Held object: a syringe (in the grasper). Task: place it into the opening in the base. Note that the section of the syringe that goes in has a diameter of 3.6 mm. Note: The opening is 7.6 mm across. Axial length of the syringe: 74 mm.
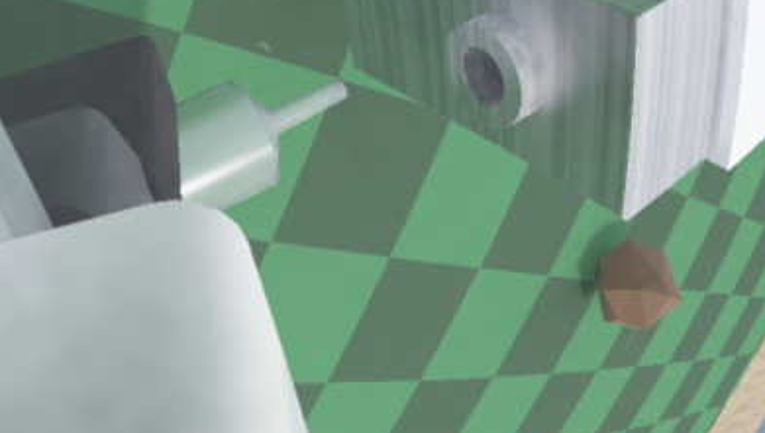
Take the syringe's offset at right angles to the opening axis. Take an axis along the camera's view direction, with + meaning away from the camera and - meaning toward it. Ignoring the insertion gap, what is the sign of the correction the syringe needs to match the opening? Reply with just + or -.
-
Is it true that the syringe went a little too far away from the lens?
Yes
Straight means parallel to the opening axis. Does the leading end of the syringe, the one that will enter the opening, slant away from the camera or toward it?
toward
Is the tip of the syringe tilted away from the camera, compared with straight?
No
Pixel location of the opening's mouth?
(482, 77)
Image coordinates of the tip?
(341, 87)
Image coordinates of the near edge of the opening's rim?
(499, 69)
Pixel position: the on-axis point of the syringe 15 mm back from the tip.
(245, 134)
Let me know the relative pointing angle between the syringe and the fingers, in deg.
71
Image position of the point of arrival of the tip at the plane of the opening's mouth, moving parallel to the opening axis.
(388, 65)
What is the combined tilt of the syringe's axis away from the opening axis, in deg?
7
